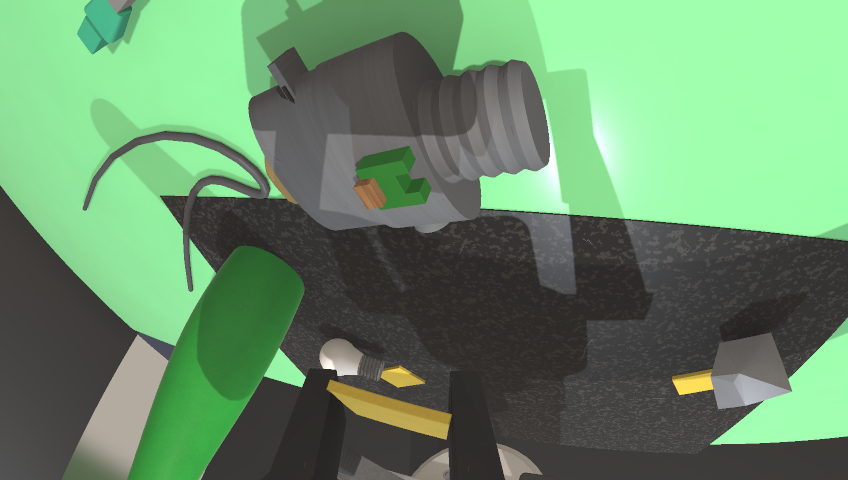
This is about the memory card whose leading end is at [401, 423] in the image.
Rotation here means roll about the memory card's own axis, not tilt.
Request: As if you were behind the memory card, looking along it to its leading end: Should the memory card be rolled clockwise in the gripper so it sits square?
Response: no
